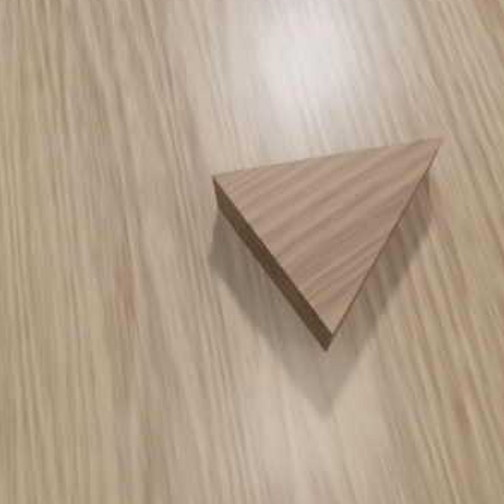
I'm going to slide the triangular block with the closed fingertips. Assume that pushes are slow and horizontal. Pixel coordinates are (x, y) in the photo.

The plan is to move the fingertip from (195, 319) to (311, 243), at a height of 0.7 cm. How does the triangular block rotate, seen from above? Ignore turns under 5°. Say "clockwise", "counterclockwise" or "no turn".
no turn
